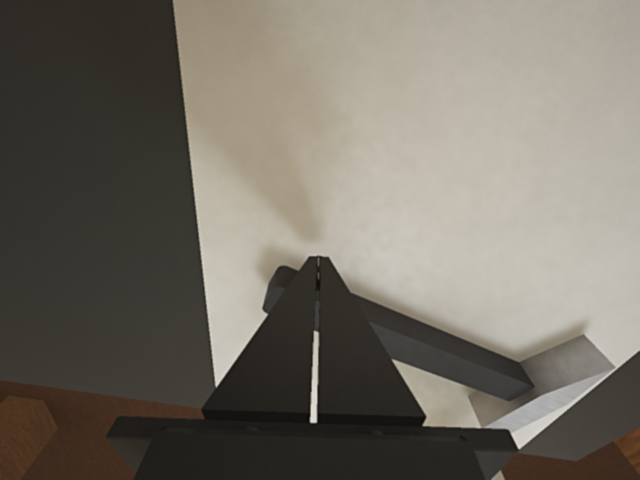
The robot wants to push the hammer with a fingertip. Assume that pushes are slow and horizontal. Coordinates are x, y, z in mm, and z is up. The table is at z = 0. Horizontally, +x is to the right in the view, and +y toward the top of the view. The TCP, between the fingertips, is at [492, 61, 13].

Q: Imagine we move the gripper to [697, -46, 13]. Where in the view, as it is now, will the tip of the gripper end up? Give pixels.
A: [572, 370]

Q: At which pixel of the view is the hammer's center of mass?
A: [512, 387]

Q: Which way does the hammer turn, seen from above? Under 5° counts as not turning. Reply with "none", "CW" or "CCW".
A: CW
